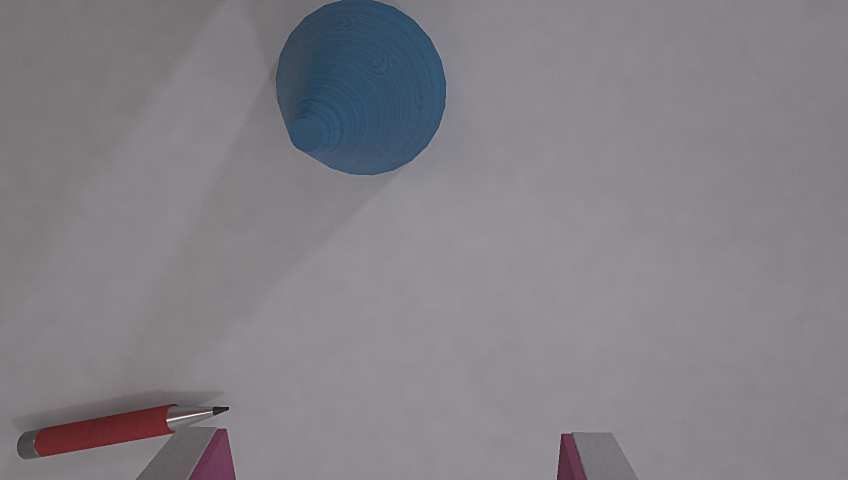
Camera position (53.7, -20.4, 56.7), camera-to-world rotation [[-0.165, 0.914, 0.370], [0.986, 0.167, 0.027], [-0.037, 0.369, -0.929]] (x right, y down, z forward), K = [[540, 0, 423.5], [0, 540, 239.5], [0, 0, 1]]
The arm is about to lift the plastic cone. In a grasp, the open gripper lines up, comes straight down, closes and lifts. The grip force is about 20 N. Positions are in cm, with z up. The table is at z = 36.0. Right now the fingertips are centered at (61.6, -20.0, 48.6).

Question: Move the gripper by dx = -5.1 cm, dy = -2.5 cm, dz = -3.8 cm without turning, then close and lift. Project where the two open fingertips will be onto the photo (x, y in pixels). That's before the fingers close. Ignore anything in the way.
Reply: (191, 145) and (471, 143)

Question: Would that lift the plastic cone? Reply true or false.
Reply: false

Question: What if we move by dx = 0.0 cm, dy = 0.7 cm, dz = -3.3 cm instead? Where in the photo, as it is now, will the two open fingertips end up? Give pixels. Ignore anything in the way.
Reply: (309, 368) and (559, 371)

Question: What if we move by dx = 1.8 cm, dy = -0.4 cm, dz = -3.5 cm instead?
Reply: (263, 412) and (498, 415)
